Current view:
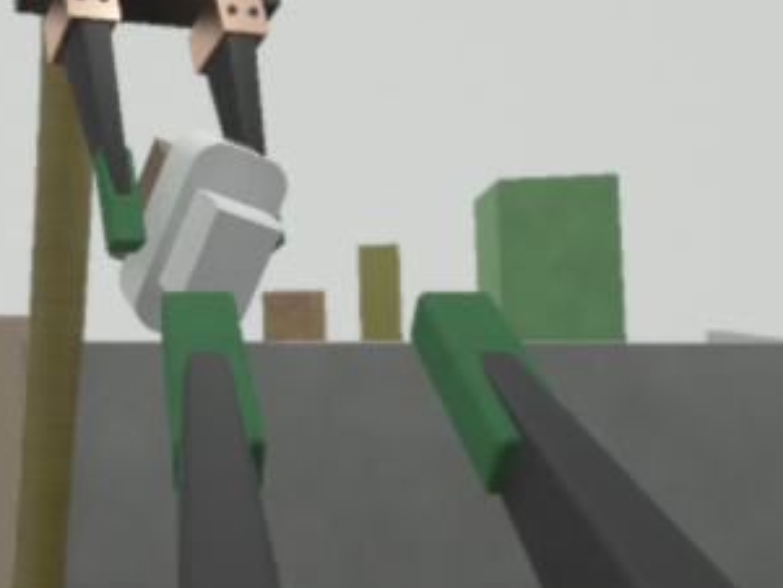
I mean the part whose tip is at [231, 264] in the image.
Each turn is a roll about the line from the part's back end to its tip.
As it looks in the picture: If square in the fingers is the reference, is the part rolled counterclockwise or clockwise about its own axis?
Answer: clockwise
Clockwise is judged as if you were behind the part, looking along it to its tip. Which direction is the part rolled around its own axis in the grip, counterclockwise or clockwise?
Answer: counterclockwise
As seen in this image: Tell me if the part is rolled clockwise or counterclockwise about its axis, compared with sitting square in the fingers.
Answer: clockwise
